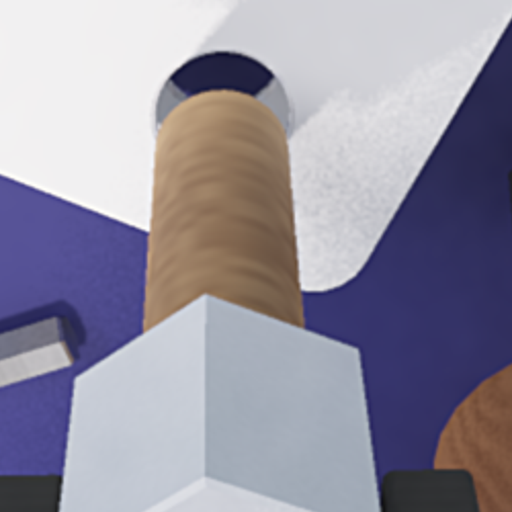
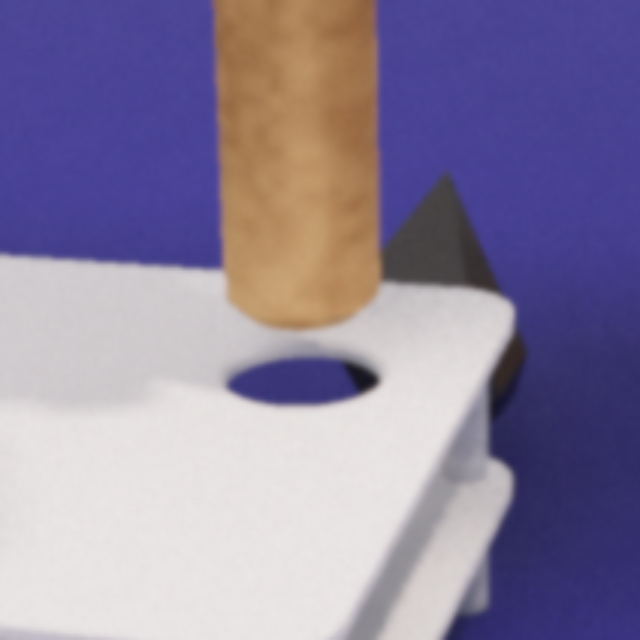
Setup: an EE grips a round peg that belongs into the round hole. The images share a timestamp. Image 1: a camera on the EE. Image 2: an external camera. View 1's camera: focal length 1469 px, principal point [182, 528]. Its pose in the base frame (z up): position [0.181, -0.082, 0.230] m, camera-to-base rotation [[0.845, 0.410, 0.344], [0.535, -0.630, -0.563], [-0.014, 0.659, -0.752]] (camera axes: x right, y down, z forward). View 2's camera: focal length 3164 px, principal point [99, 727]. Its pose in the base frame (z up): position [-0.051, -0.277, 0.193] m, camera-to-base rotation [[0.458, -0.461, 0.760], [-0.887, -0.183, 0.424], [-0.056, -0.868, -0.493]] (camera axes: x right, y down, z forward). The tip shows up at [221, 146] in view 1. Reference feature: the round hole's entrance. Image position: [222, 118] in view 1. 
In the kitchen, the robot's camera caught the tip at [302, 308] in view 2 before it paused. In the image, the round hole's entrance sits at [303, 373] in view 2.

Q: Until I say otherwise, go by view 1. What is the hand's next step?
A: It's lined up and straight, so push it straight in.
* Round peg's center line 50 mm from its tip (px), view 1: [224, 393]
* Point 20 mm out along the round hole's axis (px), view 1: [223, 198]
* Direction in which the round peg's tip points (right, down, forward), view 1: [0.01, -0.66, 0.75]
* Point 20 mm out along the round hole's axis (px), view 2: [298, 190]
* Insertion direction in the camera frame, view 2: [0.06, 0.87, 0.49]
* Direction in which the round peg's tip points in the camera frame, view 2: [0.06, 0.87, 0.49]
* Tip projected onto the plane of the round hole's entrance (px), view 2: [304, 373]
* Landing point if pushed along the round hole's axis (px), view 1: [221, 119]

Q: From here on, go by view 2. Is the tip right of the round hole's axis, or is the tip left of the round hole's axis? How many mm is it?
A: 0 mm
